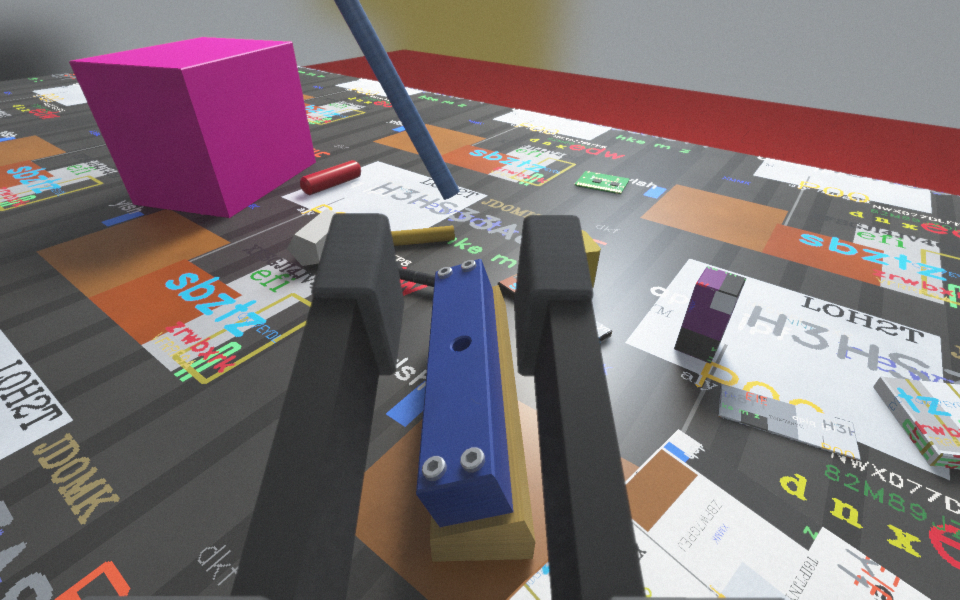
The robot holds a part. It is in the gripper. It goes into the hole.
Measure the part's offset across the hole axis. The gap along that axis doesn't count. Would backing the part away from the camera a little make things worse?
Yes
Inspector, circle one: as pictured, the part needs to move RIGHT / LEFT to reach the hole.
Left
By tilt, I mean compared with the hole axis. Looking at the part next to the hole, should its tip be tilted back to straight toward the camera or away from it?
Its tip should be tilted back away from the camera.
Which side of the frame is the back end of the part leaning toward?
Left
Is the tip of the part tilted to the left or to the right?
The tip is tilted to the right.
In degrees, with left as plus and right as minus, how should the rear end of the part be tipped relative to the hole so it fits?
-7°
